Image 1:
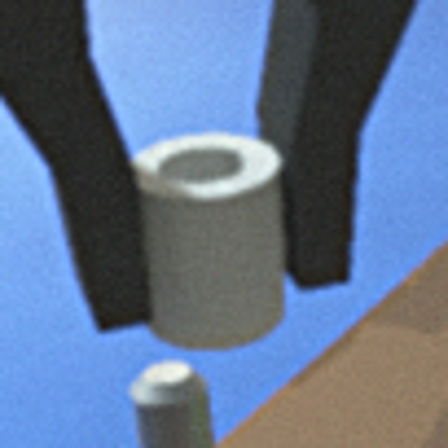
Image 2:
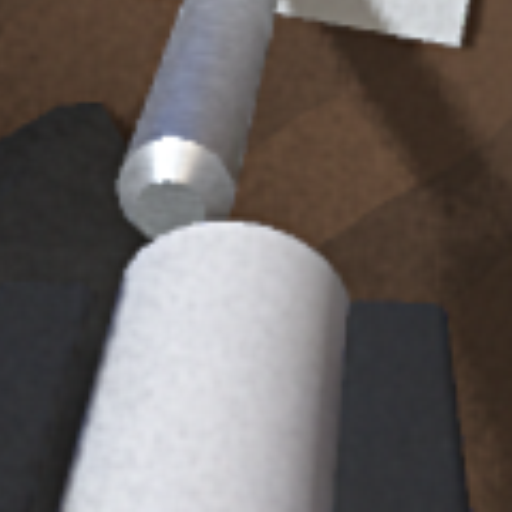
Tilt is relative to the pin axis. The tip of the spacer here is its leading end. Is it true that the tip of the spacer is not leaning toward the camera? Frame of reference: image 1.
Yes
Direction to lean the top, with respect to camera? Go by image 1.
Away from the camera.
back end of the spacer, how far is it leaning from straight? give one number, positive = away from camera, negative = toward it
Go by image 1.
-8°
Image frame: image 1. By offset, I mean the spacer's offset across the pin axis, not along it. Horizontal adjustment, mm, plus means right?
-6.8 mm
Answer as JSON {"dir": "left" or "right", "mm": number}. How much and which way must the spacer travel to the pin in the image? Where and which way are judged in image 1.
{"dir": "left", "mm": 6.8}
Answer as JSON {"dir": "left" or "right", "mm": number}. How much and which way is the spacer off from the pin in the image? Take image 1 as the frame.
{"dir": "right", "mm": 6.8}
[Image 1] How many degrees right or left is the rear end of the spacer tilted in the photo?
2° right.
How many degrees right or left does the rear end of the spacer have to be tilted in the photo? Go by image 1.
2° left.
